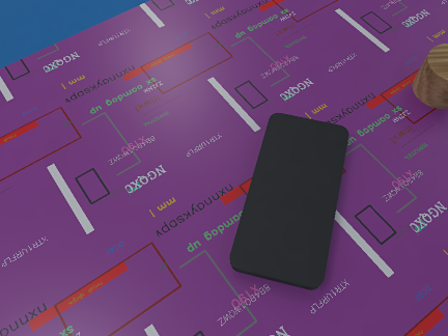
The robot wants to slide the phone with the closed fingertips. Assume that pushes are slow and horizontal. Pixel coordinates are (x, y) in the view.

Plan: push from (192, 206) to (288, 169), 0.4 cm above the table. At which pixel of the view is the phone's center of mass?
(293, 192)

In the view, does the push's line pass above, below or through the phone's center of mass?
Above it

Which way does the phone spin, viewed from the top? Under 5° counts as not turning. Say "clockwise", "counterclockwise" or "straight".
clockwise
